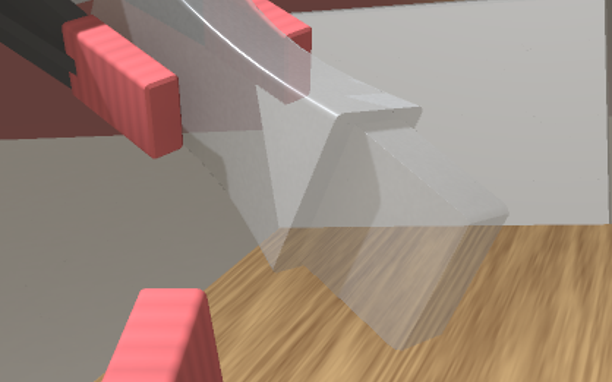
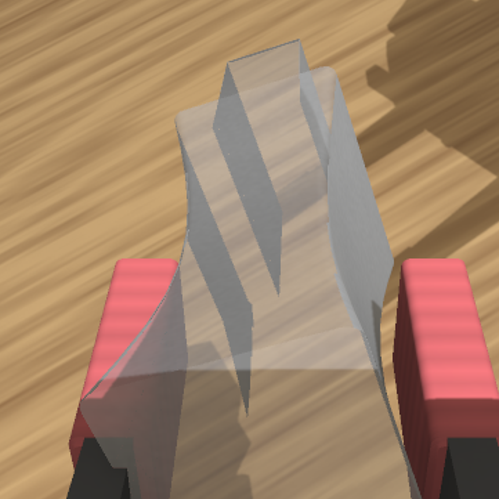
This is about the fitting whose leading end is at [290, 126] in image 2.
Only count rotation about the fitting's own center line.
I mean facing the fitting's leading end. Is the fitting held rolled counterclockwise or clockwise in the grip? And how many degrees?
clockwise, 18°
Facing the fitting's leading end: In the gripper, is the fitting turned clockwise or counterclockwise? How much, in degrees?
clockwise, 18°
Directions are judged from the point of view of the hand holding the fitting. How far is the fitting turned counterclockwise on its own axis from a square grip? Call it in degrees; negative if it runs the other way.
18
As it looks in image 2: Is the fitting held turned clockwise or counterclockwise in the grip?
counterclockwise
